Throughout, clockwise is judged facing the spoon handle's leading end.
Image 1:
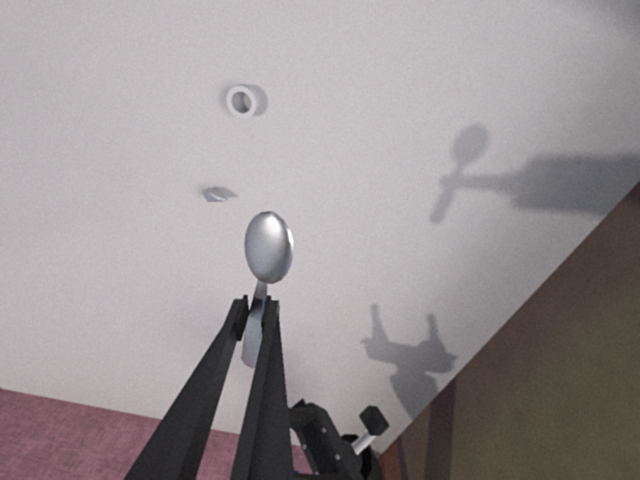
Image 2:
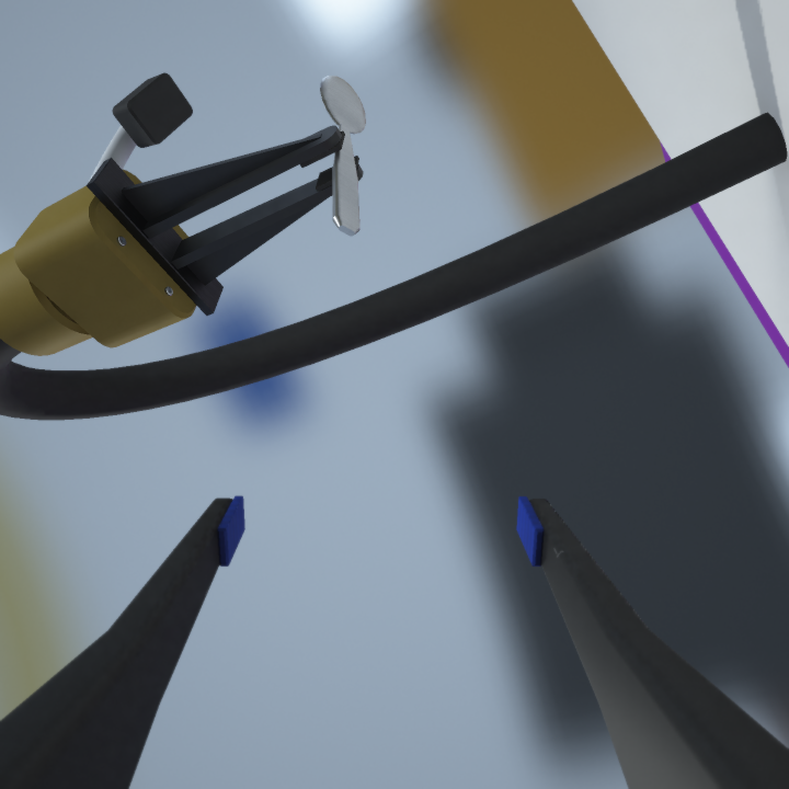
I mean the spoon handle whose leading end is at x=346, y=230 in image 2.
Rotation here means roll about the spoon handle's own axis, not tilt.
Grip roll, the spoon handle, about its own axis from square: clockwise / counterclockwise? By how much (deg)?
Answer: Counterclockwise, 24°
